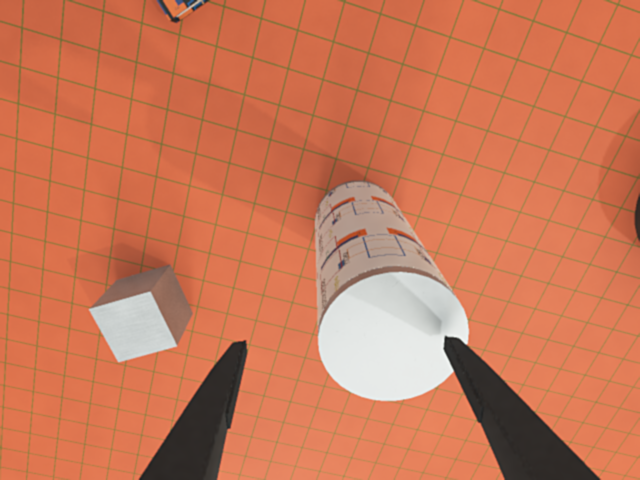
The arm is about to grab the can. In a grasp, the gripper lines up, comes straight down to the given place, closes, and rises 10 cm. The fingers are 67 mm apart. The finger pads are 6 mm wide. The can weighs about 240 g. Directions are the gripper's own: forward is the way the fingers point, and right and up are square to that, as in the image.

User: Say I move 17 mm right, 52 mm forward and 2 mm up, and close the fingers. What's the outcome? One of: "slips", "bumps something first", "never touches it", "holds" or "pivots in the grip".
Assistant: holds

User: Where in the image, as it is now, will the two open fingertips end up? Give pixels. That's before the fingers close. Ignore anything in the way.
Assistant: (299, 275) and (448, 272)

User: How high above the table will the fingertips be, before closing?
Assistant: 87 mm

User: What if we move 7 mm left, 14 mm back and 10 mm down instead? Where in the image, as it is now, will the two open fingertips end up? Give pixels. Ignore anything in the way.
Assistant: (221, 400) and (431, 395)

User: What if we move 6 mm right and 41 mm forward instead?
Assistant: (273, 290) and (429, 287)

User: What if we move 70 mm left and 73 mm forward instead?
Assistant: (125, 263) and (261, 261)

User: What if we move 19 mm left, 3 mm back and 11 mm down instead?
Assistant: (191, 380) and (387, 375)

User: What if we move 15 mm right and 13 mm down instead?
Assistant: (292, 377) and (482, 373)

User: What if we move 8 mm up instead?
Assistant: (245, 325) and (445, 321)

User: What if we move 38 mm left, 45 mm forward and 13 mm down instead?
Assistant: (176, 314) and (327, 311)
